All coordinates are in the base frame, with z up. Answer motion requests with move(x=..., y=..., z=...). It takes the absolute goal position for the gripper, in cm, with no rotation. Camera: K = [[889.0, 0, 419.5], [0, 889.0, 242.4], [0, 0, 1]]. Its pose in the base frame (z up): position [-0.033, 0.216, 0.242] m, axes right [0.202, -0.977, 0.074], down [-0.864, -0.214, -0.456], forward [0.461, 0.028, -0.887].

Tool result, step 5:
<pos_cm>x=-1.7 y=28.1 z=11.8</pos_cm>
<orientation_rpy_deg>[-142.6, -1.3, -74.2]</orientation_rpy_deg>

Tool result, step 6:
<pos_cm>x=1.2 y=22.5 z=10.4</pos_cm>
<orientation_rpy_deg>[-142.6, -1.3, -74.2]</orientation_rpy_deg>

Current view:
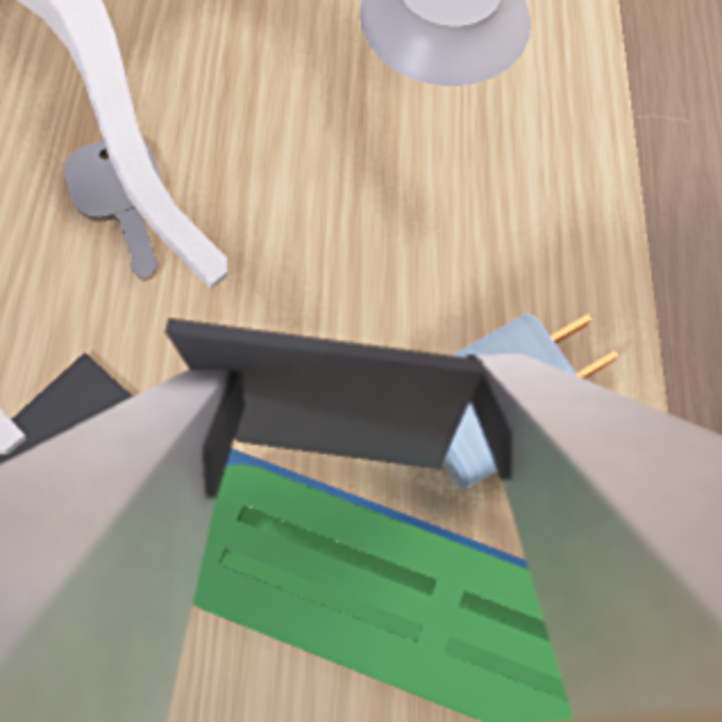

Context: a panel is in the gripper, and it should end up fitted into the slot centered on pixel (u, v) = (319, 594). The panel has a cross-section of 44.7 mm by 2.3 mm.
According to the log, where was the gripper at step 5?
x=-1.7 y=28.1 z=11.8
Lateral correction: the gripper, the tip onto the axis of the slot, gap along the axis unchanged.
move(x=-1.7, y=22.3, z=10.1)
